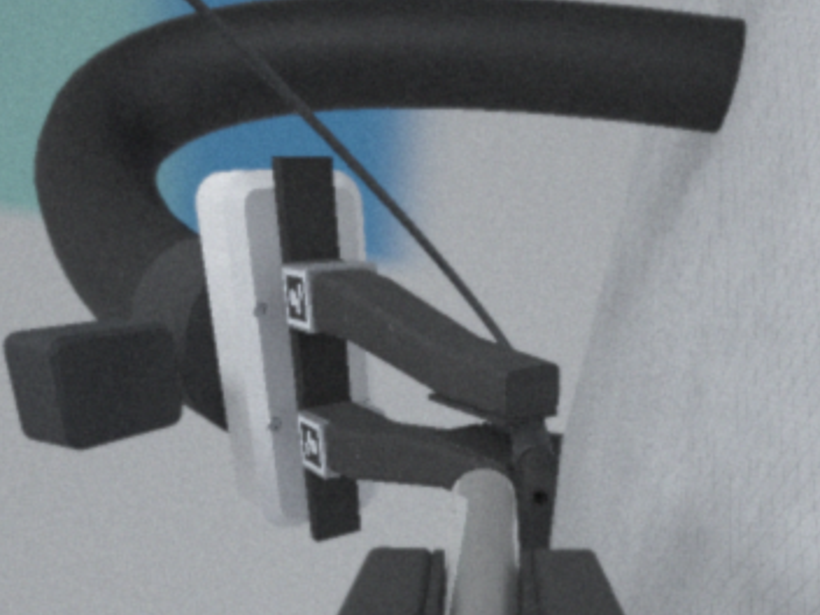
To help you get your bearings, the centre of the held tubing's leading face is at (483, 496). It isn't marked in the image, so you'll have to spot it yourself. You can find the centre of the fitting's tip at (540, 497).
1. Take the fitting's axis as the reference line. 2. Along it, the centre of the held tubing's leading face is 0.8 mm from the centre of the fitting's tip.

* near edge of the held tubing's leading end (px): (480, 468)
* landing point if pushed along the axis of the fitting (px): (483, 495)
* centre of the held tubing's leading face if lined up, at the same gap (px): (540, 499)
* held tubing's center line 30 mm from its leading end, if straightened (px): (483, 578)

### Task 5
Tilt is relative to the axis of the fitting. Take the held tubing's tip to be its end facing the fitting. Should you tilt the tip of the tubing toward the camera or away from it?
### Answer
away

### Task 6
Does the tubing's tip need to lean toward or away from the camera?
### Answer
It needs to lean away from the camera.

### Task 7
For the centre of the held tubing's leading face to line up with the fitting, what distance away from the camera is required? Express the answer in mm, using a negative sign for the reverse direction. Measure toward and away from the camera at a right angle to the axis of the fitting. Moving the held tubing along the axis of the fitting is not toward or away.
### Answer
1.3

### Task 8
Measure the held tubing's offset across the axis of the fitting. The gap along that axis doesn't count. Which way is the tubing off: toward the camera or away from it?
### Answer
Toward the camera, 1.3 mm.
